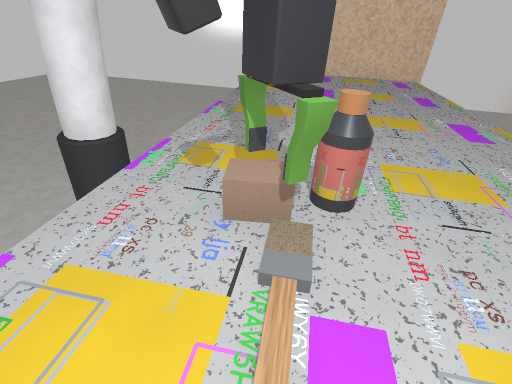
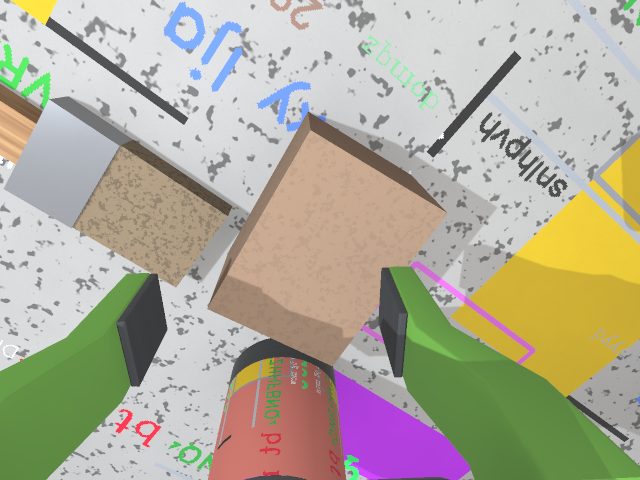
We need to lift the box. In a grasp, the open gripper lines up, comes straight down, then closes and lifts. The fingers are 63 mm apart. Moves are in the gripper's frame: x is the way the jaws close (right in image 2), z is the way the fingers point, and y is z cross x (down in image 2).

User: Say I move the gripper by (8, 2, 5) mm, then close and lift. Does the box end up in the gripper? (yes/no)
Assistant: no

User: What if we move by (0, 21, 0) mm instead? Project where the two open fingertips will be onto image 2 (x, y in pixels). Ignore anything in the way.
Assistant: (173, 360) and (376, 354)

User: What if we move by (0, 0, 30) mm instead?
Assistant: (188, 256) and (365, 252)

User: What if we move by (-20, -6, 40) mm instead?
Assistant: (138, 233) and (308, 229)

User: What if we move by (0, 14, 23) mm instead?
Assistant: (189, 300) and (366, 295)

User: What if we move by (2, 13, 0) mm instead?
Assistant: (176, 339) and (383, 332)

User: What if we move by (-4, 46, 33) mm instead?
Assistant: (196, 356) and (351, 351)

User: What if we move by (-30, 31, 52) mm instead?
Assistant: (141, 301) and (287, 297)

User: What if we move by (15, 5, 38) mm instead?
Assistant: (237, 259) and (401, 255)
